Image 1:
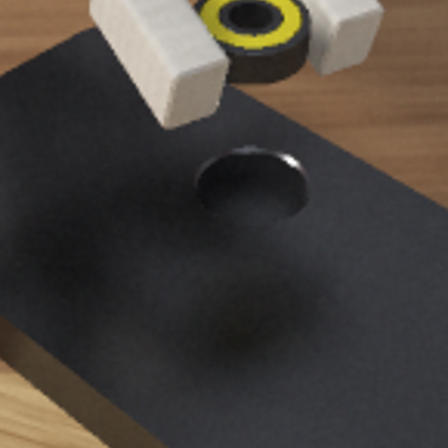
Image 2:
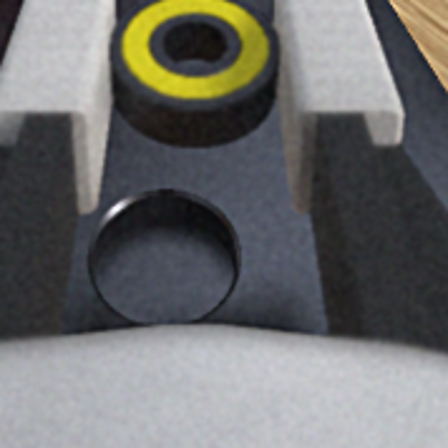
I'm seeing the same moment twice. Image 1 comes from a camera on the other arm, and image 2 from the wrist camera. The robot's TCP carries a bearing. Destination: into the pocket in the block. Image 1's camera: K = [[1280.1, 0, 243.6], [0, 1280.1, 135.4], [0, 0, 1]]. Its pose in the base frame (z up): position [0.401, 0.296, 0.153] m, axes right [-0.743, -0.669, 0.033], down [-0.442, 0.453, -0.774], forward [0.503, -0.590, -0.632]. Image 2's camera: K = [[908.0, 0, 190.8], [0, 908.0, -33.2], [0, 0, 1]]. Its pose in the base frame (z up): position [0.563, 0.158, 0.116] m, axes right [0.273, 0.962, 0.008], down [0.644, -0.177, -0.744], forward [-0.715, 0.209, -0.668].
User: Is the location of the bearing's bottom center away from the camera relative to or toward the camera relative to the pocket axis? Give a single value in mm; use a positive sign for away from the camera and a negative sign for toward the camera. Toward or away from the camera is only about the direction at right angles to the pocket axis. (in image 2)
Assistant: 2.2
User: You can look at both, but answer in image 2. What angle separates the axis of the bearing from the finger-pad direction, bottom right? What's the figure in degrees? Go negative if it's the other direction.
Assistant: -1.2
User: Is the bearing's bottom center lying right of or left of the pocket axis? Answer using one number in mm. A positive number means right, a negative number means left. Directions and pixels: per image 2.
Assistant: 3.5
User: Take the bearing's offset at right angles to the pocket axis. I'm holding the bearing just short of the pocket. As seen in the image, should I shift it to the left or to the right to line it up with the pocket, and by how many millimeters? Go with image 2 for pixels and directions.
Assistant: To the left, 3.5 mm
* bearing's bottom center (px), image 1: (249, 48)
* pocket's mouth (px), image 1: (252, 185)
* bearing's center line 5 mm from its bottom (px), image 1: (250, 21)
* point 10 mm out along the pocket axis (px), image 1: (255, 138)
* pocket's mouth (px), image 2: (164, 254)
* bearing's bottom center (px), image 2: (193, 82)
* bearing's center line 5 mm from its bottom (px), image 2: (194, 49)
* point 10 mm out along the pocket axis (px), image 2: (163, 210)
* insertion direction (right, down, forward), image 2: [-0.01, 0.74, 0.67]
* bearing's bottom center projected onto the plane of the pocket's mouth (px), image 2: (191, 238)
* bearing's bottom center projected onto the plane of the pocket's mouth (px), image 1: (242, 199)
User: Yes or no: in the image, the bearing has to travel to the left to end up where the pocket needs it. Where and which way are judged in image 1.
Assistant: No
